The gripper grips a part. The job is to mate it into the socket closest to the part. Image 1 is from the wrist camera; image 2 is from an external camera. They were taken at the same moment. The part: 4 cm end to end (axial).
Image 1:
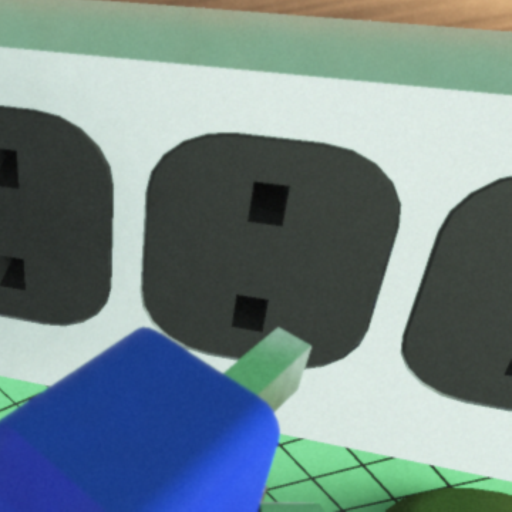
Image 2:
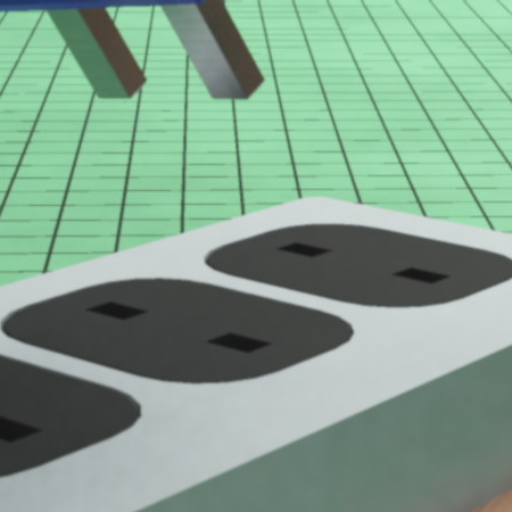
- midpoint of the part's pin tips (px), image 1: (269, 427)
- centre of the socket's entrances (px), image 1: (258, 261)
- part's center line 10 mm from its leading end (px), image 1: (222, 474)
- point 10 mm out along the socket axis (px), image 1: (255, 306)
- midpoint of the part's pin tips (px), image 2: (180, 92)
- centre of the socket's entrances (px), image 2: (176, 326)
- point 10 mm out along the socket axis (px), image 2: (175, 254)
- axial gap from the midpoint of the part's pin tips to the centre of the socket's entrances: 3.11 cm
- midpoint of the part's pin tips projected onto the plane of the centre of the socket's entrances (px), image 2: (183, 320)
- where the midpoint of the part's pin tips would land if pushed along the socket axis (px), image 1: (276, 259)
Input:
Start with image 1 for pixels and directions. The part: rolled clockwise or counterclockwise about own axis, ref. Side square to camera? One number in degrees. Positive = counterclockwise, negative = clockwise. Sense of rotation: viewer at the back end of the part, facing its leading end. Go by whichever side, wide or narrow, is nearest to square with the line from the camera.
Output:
19
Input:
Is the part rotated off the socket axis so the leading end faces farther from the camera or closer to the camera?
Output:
farther
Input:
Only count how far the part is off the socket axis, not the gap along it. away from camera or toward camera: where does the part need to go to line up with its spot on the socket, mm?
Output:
away from camera, 0.8 mm
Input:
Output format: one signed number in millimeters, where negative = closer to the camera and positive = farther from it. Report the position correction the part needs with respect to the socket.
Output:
0.8
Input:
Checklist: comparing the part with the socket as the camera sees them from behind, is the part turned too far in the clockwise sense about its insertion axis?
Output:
Yes
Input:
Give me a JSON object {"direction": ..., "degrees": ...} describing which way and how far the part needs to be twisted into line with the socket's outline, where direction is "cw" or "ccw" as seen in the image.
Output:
{"direction": "ccw", "degrees": 2}
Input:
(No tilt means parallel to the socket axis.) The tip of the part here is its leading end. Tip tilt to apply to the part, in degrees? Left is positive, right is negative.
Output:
+28°
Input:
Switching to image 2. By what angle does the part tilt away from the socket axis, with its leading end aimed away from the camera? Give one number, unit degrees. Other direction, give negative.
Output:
17
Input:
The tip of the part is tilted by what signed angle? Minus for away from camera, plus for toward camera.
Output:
-17°
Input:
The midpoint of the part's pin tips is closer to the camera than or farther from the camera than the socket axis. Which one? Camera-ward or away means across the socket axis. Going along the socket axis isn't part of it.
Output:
farther
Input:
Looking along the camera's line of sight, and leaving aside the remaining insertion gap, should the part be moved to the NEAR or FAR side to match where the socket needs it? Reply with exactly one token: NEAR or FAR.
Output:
NEAR
